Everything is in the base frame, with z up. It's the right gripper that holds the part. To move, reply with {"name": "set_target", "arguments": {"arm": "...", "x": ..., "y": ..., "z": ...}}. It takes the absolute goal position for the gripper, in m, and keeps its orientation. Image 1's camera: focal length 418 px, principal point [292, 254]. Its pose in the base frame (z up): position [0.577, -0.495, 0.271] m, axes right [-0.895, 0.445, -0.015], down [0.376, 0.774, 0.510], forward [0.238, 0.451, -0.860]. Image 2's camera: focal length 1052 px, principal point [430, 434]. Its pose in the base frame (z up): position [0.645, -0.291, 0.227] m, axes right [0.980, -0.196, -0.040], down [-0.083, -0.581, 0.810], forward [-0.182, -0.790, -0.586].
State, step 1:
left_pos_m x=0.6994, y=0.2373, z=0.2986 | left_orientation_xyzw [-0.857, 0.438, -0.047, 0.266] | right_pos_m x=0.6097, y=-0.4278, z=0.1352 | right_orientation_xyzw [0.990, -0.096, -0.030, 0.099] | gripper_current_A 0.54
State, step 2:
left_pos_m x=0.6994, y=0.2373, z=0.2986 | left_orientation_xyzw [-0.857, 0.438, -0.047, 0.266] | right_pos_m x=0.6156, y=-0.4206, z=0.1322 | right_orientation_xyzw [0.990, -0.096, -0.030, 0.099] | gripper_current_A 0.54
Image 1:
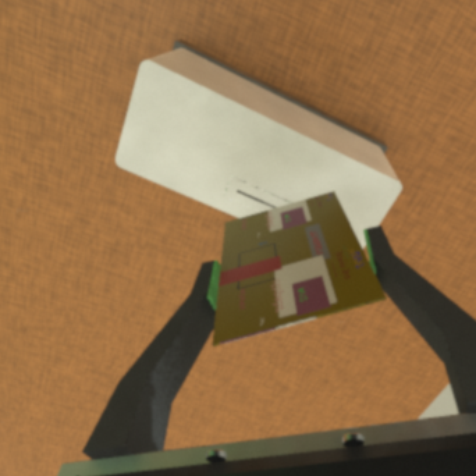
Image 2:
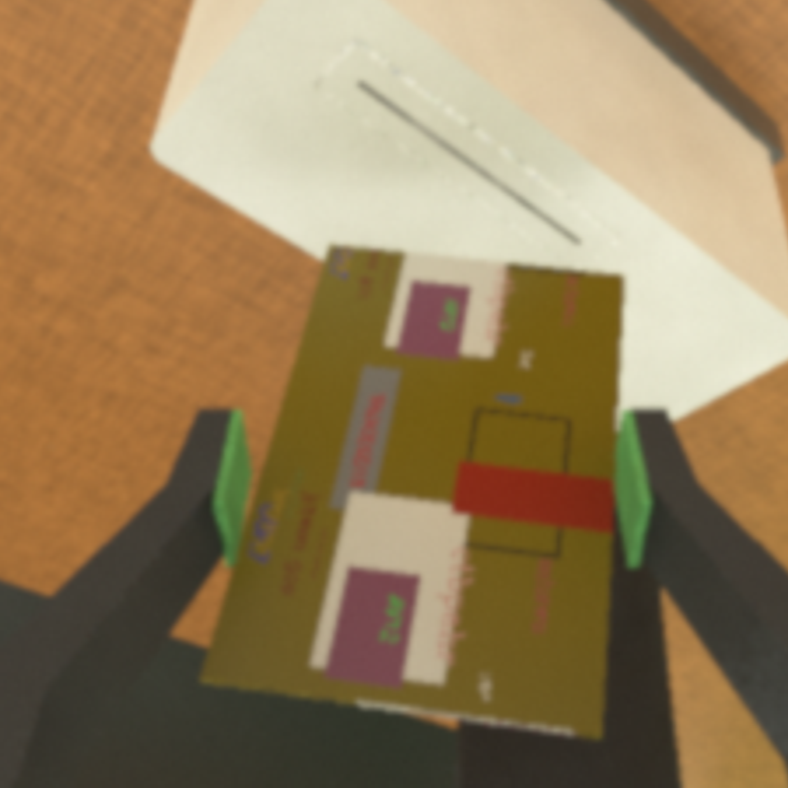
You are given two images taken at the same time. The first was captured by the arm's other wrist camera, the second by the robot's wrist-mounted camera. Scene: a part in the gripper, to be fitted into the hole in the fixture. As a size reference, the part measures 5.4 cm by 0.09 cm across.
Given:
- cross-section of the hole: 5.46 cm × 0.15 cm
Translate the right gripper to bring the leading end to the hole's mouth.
{"name": "set_target", "arguments": {"arm": "right", "x": 0.6172, "y": -0.4114, "z": 0.1184}}
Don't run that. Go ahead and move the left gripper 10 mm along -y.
{"name": "set_target", "arguments": {"arm": "left", "x": 0.6994, "y": 0.2273, "z": 0.2986}}
